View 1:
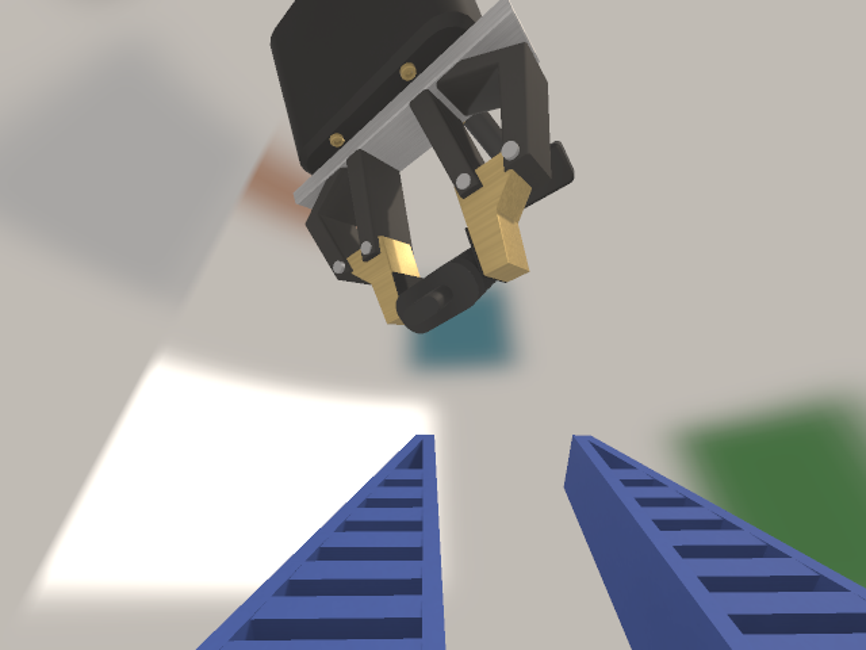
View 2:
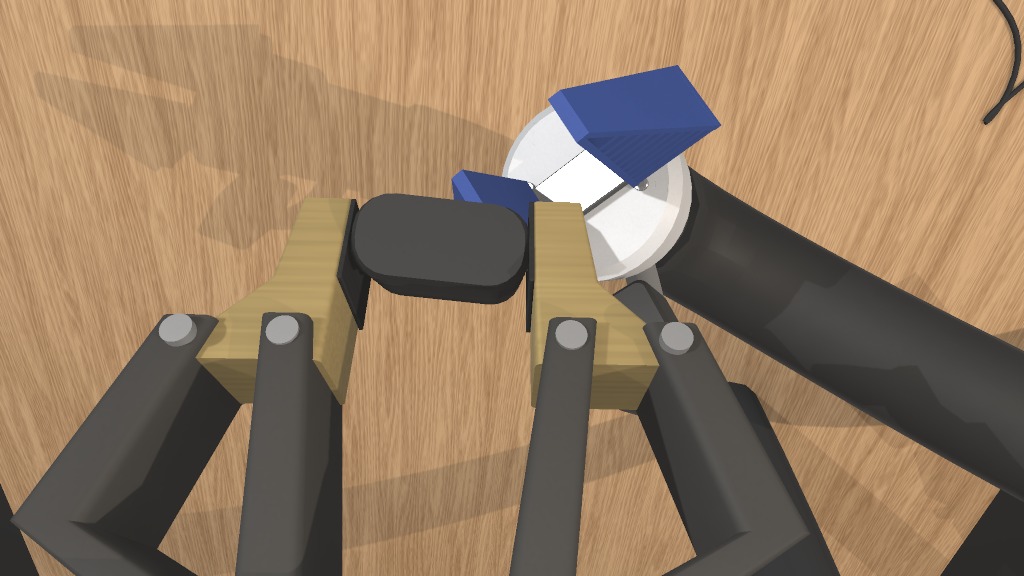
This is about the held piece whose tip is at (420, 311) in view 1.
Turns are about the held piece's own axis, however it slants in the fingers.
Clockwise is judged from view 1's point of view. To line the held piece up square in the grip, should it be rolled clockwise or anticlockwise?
Clockwise

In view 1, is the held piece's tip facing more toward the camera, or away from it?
Toward

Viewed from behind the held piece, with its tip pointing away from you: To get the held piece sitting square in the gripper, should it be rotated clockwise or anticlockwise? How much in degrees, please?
5 deg anticlockwise

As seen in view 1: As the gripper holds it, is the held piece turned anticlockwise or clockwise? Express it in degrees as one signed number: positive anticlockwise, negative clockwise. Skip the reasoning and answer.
5
